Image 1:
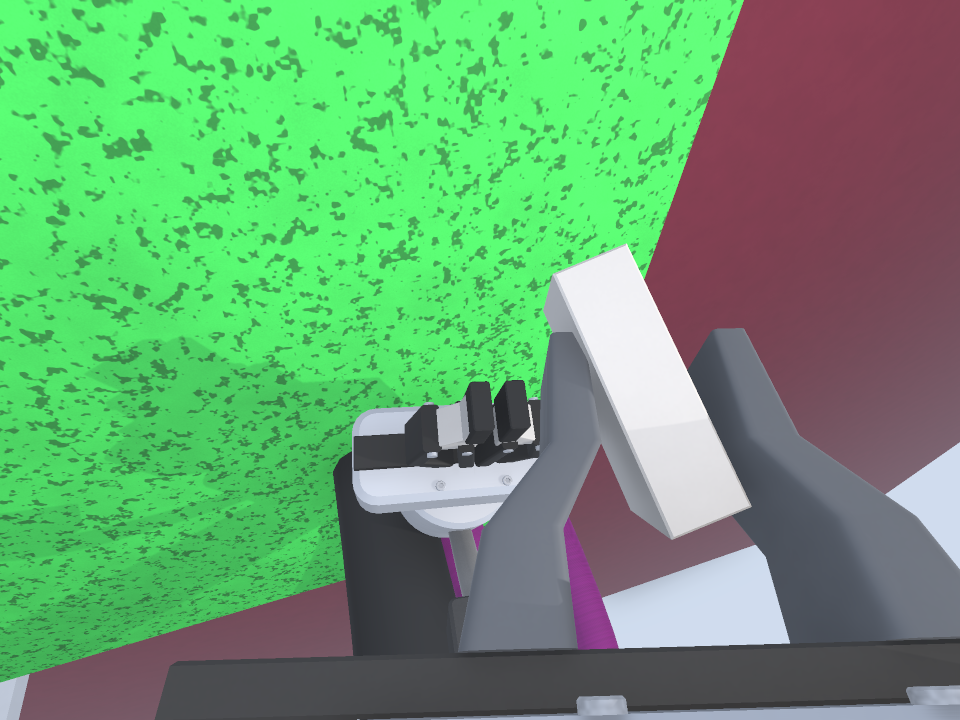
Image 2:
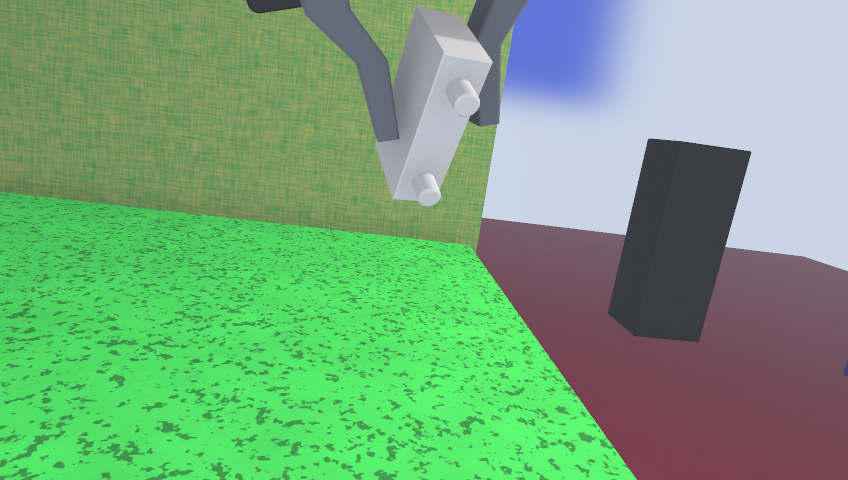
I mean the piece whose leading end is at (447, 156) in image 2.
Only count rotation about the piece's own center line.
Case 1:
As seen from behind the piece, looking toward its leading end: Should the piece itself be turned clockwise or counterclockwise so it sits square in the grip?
Clockwise

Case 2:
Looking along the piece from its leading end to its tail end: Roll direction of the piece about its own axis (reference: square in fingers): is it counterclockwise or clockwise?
Clockwise

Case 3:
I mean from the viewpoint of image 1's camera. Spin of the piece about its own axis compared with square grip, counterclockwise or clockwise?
Counterclockwise

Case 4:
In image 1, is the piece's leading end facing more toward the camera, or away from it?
Away

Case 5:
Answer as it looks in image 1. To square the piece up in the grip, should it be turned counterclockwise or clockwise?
Clockwise
